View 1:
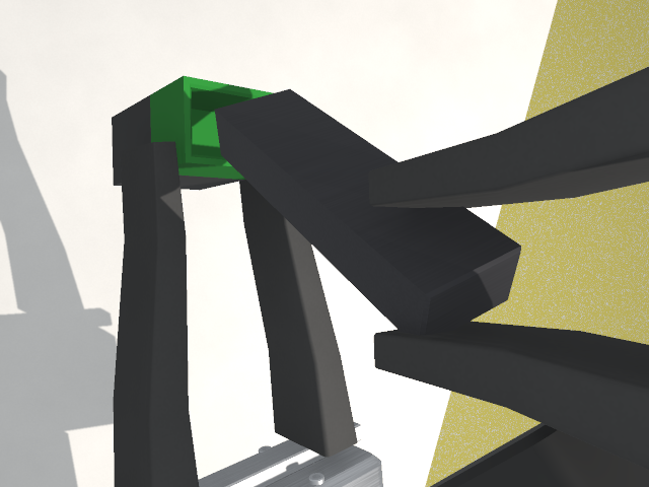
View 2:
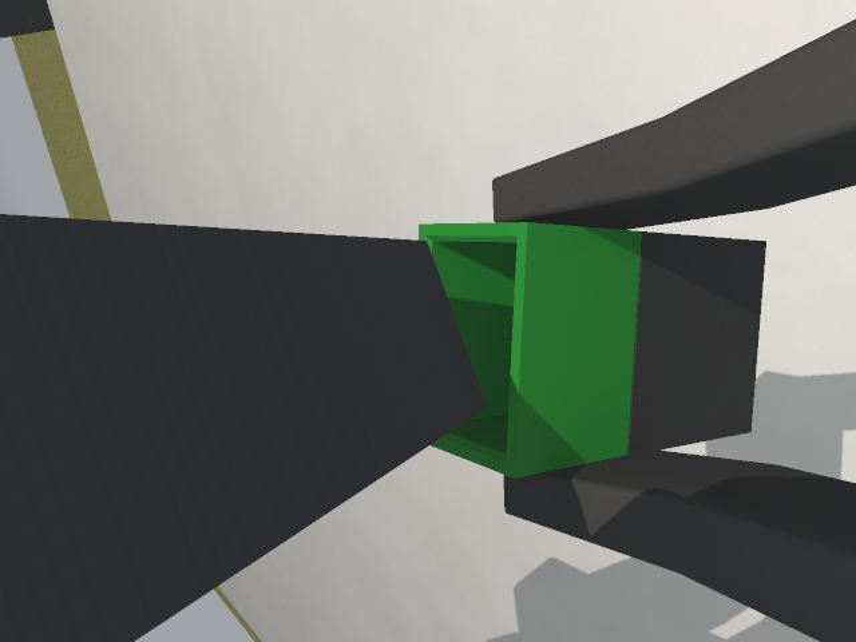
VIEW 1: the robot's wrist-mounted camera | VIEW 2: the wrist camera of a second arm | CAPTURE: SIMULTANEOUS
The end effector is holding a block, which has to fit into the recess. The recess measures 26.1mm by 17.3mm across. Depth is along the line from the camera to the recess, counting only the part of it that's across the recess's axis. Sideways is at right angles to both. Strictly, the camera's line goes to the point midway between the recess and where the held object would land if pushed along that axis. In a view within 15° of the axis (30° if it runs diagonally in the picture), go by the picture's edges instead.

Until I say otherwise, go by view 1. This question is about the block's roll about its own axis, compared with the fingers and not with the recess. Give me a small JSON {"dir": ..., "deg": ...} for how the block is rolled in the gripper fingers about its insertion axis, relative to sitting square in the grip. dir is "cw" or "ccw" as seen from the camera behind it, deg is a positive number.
{"dir": "ccw", "deg": 23}
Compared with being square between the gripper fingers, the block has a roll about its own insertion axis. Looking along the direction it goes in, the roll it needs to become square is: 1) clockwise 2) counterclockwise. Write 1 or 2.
1
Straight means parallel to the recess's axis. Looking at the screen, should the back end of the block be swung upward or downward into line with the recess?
upward
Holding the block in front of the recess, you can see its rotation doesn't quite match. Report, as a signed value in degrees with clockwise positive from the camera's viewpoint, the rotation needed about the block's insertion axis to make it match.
+23 degrees
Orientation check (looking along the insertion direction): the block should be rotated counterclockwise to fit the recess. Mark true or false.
False
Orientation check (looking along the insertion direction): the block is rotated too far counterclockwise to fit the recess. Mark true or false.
True
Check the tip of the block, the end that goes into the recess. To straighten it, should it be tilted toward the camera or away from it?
Toward the camera
